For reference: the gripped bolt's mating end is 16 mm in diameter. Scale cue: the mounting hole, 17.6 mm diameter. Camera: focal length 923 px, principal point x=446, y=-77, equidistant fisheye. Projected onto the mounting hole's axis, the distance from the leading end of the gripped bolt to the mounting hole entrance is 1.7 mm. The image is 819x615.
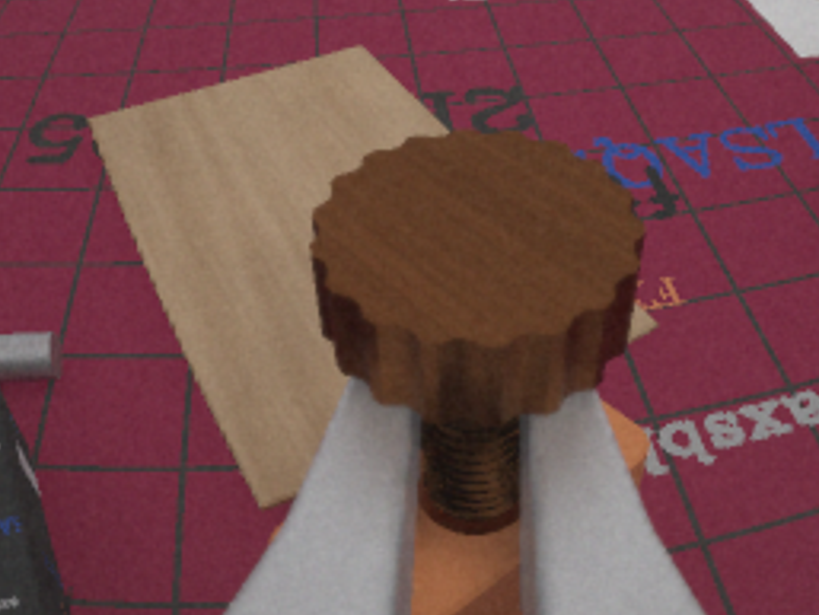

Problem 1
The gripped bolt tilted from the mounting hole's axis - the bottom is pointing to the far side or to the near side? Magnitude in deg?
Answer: 0.0 deg
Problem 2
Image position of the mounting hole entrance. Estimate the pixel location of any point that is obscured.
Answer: x=474, y=488
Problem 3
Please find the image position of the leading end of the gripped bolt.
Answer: x=474, y=481
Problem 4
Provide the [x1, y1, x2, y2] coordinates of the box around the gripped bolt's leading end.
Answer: [427, 444, 522, 519]
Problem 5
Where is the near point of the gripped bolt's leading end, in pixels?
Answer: x=474, y=520
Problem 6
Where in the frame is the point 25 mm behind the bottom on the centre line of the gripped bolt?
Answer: x=476, y=382
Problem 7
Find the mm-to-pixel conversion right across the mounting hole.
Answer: 6.6
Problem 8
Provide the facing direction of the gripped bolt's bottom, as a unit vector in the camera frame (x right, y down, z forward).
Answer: [0.01, 0.93, 0.38]
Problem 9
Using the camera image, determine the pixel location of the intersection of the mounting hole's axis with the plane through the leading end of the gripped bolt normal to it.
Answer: x=475, y=482
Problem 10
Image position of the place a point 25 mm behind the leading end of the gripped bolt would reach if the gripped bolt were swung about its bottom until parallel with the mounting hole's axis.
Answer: x=476, y=382
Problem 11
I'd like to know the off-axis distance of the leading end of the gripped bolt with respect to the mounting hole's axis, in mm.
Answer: 0
